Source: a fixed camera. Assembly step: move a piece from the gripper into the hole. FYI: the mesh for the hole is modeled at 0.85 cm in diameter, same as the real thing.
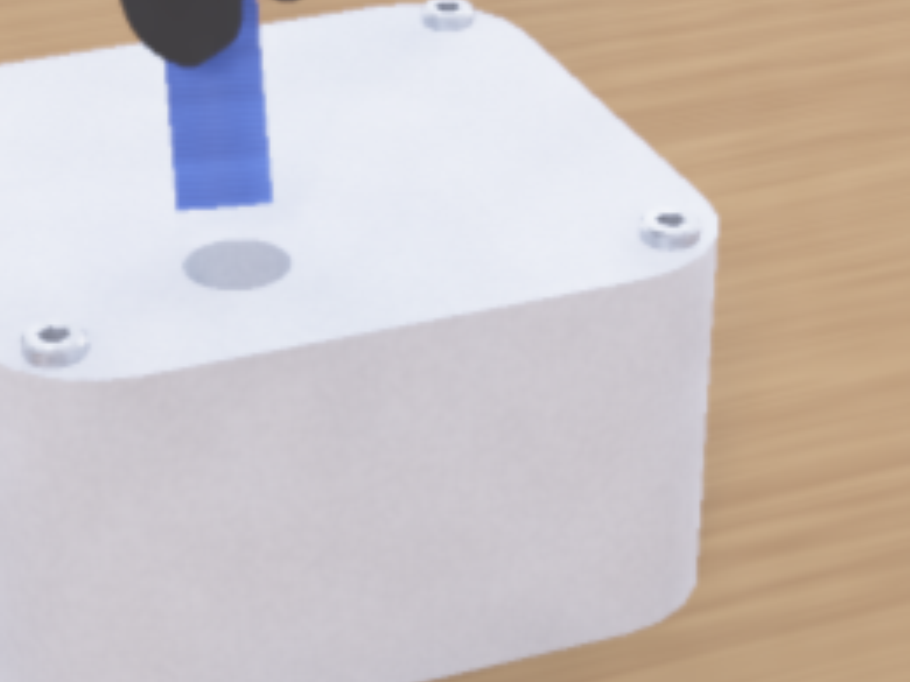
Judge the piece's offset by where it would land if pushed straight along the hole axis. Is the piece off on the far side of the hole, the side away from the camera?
Yes

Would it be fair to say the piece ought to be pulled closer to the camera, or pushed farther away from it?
pulled

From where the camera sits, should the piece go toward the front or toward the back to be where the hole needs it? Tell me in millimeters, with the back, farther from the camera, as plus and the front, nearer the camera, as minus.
-1.0 mm

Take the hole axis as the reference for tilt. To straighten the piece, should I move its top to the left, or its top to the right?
Top to the right

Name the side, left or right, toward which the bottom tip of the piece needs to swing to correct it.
left

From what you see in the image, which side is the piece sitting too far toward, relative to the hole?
The left

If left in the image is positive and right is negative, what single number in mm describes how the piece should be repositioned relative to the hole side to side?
-0.8 mm

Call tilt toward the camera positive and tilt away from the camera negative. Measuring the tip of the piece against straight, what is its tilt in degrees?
+25°

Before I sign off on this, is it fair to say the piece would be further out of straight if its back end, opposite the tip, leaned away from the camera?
Yes
